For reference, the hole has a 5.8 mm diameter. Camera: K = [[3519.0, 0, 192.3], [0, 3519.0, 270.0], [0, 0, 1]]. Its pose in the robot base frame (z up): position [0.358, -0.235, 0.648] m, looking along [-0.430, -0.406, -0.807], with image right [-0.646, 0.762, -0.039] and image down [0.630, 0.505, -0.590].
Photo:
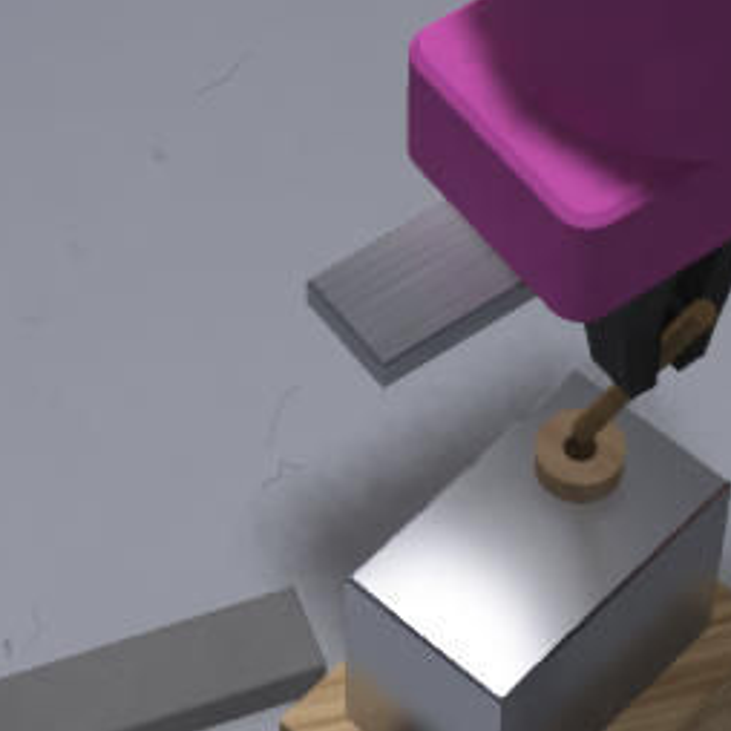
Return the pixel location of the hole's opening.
(580, 446)
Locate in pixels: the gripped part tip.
(582, 430)
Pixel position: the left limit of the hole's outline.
(563, 444)
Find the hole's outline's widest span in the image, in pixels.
34
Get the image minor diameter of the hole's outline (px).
28
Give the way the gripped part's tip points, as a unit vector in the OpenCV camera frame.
[-0.18, 0.32, 0.93]
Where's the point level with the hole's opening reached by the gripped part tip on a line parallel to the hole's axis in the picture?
(581, 447)
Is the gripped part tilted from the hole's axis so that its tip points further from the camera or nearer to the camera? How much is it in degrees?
15 degrees further
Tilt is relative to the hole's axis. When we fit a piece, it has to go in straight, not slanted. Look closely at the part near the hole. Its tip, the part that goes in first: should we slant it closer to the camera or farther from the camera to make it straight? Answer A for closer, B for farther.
A
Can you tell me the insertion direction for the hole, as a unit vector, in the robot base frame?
[0.00, 0.00, -1.00]
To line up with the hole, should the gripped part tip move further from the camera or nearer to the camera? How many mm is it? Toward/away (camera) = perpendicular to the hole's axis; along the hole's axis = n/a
0 mm
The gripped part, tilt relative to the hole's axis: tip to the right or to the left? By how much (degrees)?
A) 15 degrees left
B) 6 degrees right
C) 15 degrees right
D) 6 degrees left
A
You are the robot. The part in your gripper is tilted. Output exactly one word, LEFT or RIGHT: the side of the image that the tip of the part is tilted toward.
LEFT
